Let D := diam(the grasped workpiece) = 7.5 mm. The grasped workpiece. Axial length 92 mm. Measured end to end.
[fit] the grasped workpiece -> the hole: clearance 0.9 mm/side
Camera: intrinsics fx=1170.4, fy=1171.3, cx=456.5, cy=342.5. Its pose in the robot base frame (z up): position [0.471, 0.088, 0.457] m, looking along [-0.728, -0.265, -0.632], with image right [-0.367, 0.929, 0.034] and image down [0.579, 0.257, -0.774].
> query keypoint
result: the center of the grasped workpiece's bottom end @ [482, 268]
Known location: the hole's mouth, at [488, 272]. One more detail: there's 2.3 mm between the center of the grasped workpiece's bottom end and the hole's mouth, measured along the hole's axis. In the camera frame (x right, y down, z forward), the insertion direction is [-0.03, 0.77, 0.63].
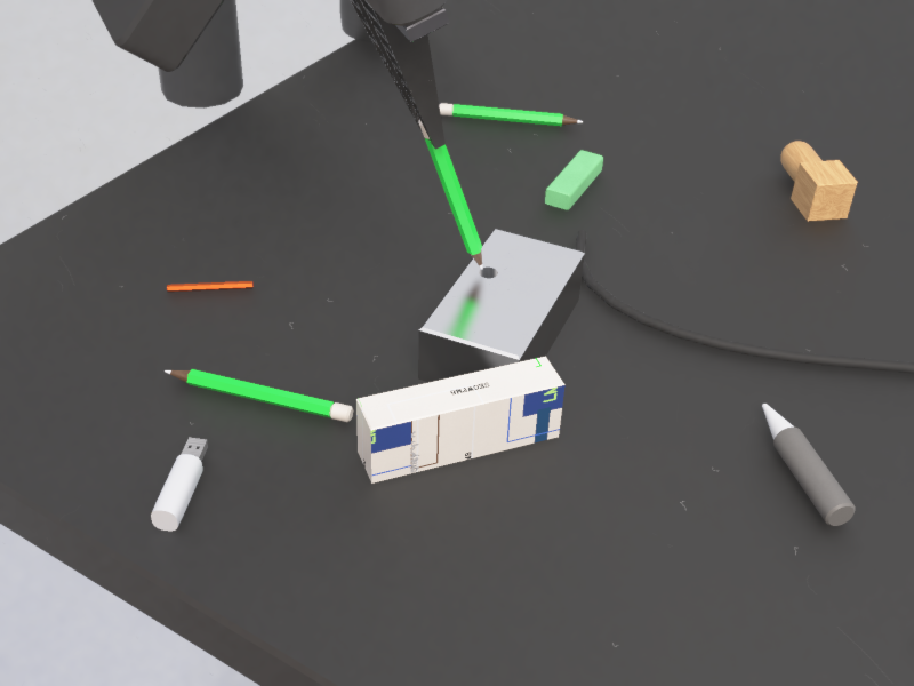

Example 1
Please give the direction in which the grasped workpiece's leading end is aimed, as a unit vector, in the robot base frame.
[-0.24, 0.23, -0.94]
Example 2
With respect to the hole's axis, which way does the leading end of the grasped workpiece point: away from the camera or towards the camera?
Away
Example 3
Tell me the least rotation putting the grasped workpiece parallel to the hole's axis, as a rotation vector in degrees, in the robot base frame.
[-14, -14, 0]
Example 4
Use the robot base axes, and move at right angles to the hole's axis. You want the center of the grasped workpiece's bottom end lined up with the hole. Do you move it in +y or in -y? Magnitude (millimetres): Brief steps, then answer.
Move right ≈ 3.2 mm, along [-0.32, 0.95, 0.00]
Move away from the camera ≈ 0.3 mm, along [-0.95, -0.32, 0.00]
y: 3.2 × 0.95 + 0.3 × -0.32 = 2.9 mm
Final answer: +y, 2.9 mm
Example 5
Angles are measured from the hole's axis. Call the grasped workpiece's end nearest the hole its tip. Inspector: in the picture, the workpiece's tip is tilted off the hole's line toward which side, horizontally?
Right
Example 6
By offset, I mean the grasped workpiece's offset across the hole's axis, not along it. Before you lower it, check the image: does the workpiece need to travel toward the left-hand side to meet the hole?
No
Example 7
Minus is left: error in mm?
-3.2 mm
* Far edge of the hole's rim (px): [488, 267]
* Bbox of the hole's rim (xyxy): [478, 267, 497, 278]
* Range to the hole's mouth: 56.6 cm
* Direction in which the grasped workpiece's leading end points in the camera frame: [0.27, 0.65, 0.71]
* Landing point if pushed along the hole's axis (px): [481, 272]
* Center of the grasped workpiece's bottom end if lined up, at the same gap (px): [488, 268]
